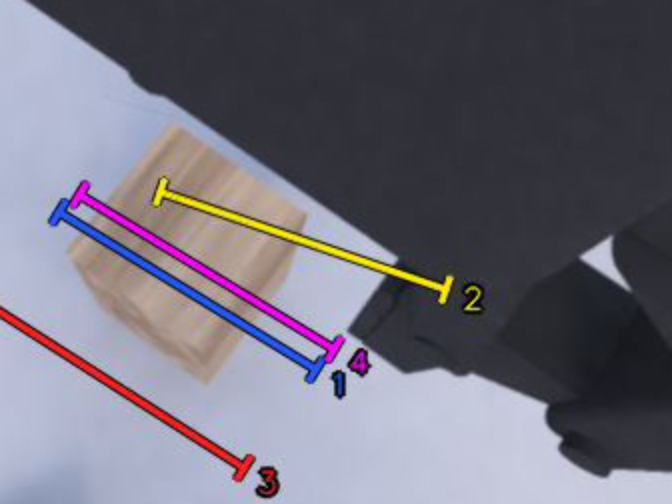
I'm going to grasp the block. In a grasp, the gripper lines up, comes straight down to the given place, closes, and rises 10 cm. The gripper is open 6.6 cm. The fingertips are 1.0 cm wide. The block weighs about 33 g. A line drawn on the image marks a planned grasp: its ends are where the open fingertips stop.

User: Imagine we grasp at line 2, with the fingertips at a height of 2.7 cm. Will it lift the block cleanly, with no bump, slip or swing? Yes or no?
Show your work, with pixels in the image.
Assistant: Open fingertips: (160, 191) and (445, 289)
Way in: a finger hits the block at (142, 171).
Answer: No
